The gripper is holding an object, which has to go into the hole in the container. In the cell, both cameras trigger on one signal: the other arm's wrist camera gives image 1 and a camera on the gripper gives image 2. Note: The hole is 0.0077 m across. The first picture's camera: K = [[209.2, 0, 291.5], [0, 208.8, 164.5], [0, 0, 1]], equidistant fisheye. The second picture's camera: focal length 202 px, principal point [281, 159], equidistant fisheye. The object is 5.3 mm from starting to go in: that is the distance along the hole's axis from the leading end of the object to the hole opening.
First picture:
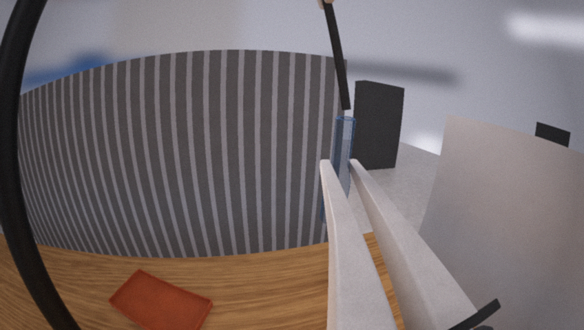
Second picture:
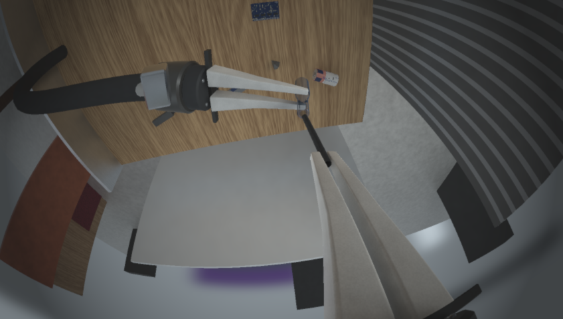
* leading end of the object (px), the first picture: [346, 109]
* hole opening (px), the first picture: [345, 118]
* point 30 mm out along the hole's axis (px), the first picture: [350, 71]
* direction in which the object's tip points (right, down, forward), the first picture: [0.17, 0.93, 0.33]
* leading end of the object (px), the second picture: [304, 116]
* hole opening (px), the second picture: [303, 113]
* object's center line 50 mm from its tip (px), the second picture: [316, 140]
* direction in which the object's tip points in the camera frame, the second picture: [-0.09, -0.57, 0.82]
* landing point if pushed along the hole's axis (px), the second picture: [304, 114]
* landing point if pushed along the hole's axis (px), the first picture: [345, 117]
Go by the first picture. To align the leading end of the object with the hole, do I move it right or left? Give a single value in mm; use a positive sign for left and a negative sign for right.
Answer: -0.2
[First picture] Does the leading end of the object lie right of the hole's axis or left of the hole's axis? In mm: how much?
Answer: left, 0.2 mm
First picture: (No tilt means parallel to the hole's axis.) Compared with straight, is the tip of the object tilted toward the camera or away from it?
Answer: The tip is tilted 4° toward the camera.
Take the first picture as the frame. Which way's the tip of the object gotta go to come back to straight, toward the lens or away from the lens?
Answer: Away
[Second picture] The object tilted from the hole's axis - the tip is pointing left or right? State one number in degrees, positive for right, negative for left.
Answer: -10
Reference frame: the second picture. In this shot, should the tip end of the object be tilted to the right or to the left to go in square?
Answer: It should be tilted to the right.
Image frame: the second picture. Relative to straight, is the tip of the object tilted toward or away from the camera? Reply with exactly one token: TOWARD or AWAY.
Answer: AWAY
